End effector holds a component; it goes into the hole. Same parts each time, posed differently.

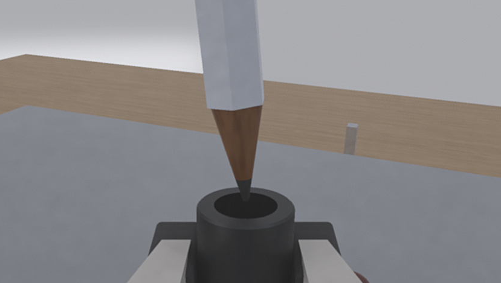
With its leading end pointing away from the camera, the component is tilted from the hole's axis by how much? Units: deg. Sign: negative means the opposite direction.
1.0
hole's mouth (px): (245, 204)
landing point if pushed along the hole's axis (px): (245, 201)

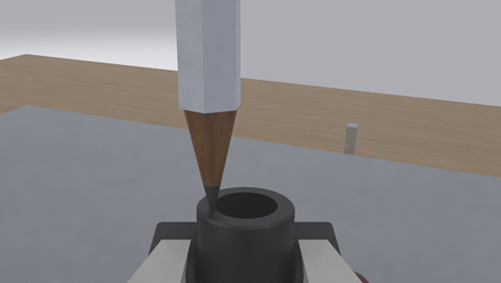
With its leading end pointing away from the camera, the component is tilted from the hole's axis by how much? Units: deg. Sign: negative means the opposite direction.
0.1
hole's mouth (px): (245, 204)
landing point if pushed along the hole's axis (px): (212, 207)

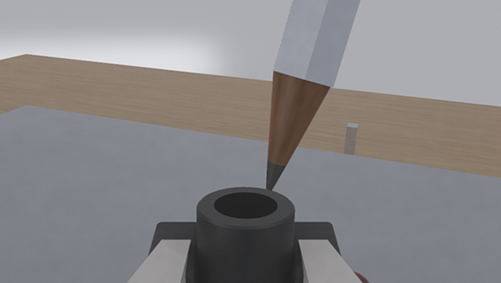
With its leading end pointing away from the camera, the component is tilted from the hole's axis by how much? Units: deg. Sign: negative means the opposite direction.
-7.2
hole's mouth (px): (245, 204)
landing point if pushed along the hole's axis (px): (267, 225)

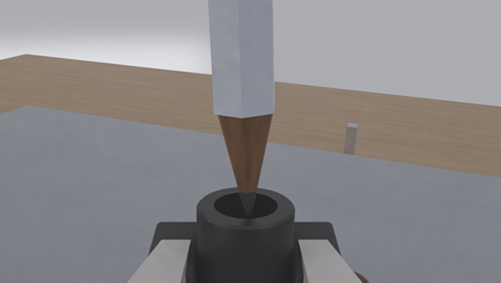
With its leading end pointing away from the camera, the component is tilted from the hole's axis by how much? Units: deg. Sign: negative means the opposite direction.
0.3
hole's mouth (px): (245, 204)
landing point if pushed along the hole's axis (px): (248, 214)

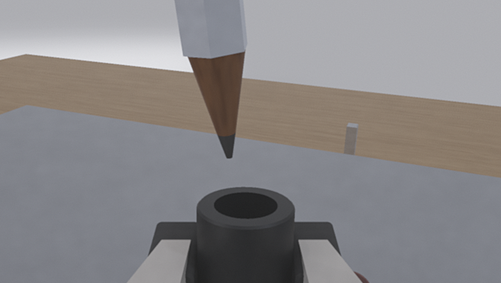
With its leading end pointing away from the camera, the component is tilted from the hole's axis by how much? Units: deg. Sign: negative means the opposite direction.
6.4
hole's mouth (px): (245, 204)
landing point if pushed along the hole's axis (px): (229, 210)

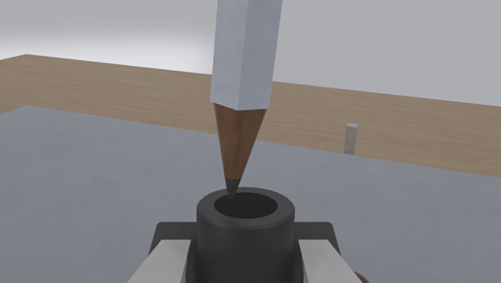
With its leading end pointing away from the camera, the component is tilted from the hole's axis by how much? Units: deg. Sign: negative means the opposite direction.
6.3
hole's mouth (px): (245, 204)
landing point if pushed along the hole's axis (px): (230, 206)

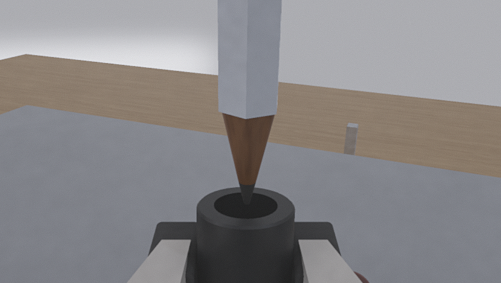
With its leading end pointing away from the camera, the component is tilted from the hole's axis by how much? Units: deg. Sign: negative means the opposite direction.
7.1
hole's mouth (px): (245, 204)
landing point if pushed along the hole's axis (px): (246, 204)

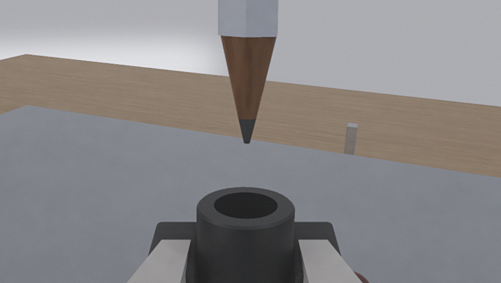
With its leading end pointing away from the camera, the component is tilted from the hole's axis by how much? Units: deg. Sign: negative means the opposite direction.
0.0
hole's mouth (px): (245, 204)
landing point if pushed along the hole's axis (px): (245, 204)
